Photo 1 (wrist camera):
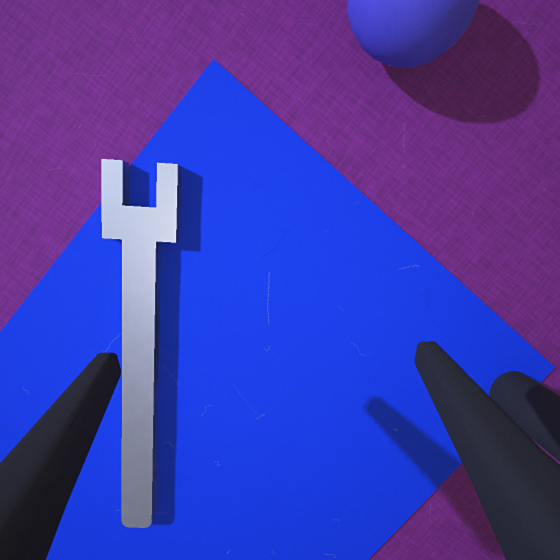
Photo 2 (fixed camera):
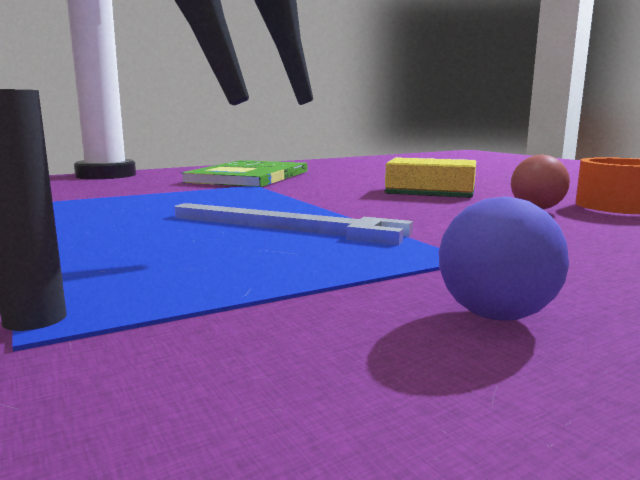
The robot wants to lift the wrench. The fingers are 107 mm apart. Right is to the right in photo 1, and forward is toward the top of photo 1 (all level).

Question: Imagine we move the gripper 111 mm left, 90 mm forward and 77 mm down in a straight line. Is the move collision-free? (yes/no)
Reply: yes
